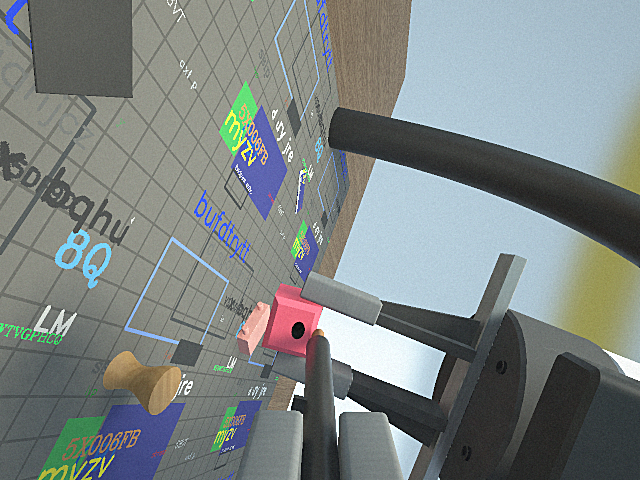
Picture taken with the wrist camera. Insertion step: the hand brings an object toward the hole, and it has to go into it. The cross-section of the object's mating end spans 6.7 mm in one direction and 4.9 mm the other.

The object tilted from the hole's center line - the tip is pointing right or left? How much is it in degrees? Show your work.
Tip at (317, 336)
50 mm back along its center line: (318, 402)
If it were straight, that would be at (322, 392)
The difference has a component of 3.1 px left
At about 3.89 px/mm, that's 3.1 / 3.89 = 0.8 mm
Its tail end leans asin(0.8 / 50) = 1° that way, so its tip points right
So: 1° right
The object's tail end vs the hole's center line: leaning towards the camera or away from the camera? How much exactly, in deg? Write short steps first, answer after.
If it were straight, the object would be seen about 16° from end-on
It's seen about 19° from end-on
Its tail end leans 19 - 16 = 3° away from the camera, so its tip points towards the camera
So: 3° away
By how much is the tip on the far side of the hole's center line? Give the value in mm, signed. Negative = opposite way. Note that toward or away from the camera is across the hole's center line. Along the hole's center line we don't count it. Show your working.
Tip at (317, 336), hole at (298, 330)
Gap along the axis ≈ 0.3 mm
Pushed straight in, it lands at (317, 336)
Its miss has a component of 5.6 px away from the camera
Scale that way ≈ 2.56 px/mm
Offset = 5.6 / 2.56 = 2.2 mm
So: 2.2
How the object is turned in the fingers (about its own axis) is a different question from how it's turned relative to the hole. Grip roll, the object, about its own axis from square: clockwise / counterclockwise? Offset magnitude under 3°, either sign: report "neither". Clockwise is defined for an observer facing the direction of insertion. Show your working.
Across its tip, its midline runs from (311, 334) to (323, 337)
Square in the fingers, that would run from (311, 336) to (324, 336)
So it's rolled about 14° clockwise
So: clockwise
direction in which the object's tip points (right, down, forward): [-0.01, -0.09, 1.00]
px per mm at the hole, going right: 2.6
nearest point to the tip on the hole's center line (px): (298, 330)
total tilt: 3°
